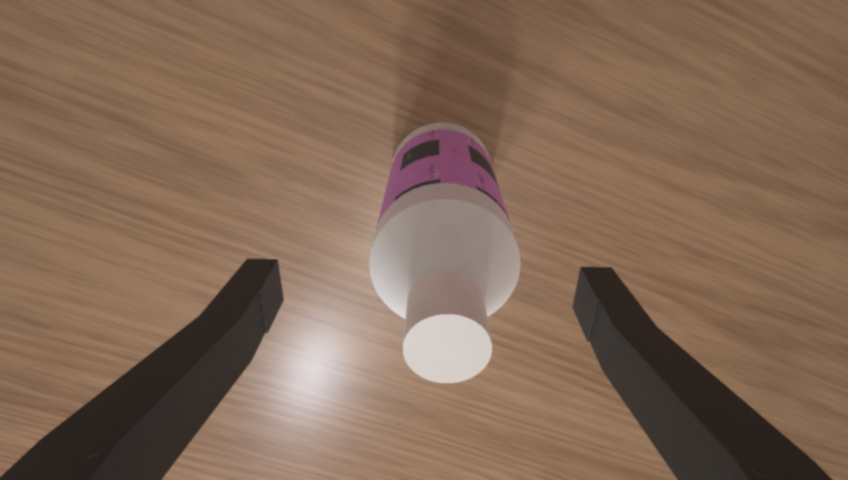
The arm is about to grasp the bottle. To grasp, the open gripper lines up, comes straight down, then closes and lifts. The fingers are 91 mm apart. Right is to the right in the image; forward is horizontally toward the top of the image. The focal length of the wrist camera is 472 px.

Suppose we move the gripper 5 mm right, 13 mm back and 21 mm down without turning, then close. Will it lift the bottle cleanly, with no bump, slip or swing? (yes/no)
yes

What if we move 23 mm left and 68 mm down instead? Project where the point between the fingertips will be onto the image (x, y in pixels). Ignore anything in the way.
[376, 197]

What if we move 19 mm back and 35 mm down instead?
[429, 275]
